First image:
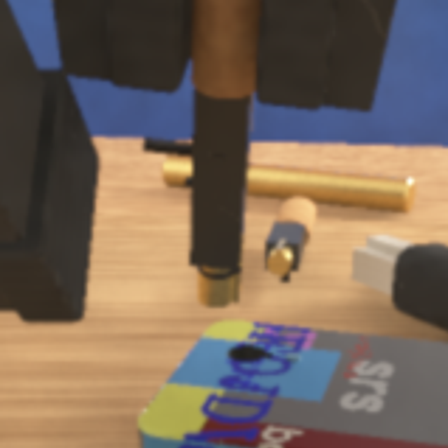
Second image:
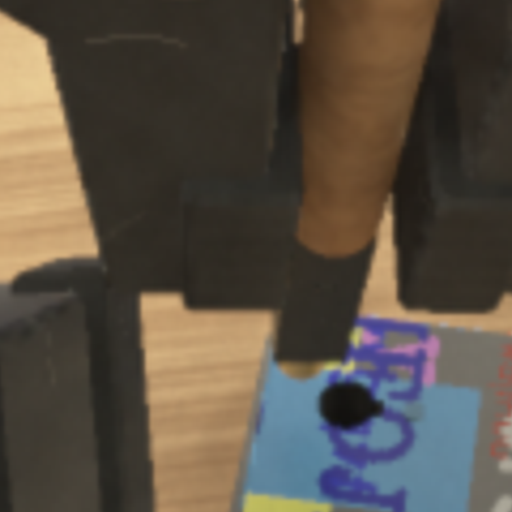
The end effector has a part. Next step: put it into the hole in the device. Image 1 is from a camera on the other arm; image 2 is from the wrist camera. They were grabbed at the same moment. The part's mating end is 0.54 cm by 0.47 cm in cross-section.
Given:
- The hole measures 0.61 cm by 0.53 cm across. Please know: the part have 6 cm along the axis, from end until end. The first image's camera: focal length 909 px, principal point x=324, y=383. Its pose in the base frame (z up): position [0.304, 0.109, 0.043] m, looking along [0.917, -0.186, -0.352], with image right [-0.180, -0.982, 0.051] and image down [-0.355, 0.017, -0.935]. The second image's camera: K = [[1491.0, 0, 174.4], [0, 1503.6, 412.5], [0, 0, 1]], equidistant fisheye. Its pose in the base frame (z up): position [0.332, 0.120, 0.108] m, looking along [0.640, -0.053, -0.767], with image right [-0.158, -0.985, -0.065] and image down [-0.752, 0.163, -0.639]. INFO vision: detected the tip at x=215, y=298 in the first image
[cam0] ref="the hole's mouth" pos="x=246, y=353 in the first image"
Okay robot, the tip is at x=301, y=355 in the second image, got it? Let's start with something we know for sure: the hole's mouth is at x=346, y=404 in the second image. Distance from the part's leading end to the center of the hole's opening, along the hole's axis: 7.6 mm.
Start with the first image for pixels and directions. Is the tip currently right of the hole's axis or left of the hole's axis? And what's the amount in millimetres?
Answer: 3.9 mm left
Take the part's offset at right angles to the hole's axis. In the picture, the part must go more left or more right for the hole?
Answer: More right
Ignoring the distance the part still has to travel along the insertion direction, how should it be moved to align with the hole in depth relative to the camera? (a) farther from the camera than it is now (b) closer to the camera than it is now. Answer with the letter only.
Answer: b
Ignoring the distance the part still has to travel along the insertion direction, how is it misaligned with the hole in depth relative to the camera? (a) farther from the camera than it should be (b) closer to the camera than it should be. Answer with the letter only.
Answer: a
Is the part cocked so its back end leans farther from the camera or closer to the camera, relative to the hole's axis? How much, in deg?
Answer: 13° closer
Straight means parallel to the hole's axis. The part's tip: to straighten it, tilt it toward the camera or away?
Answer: Toward, by 13°.
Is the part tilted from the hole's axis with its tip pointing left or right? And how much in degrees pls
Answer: 4° left
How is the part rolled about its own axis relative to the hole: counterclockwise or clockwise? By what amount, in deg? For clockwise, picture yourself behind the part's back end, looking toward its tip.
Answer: 11° counterclockwise
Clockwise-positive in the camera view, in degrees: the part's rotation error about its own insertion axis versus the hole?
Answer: -11°
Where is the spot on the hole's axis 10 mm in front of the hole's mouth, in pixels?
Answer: x=245, y=282
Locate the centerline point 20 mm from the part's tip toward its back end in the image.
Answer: x=221, y=153
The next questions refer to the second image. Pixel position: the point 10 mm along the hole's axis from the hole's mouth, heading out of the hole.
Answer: x=346, y=340
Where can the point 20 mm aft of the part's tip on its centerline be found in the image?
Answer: x=321, y=251
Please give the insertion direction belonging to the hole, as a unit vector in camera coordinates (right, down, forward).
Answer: [0.09, 0.53, 0.84]
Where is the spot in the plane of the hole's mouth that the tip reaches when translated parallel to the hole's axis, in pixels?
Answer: x=302, y=403
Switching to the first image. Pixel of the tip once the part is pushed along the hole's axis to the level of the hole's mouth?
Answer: x=216, y=351
